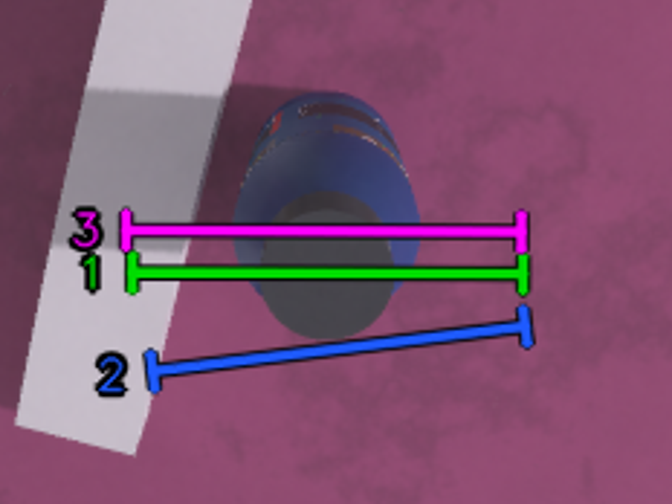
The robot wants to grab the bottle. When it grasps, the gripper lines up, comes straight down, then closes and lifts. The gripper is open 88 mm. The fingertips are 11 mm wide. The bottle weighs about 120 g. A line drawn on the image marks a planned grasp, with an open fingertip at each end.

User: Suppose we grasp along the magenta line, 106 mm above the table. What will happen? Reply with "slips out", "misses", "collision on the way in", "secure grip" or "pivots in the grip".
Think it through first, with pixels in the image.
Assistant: Open fingertips: (126, 230) and (521, 231)
Way in: clear.
The fingers overlap it by 21 mm from their tips.
Width at the pads: 27 mm
Once gripped, the pads press on it about 5° from head-on.
Weight: about 120 g
Center of mass: (326, 201), 5 mm horizontally from the middle of where it's gripped
The pads can hold that.
Answer: secure grip
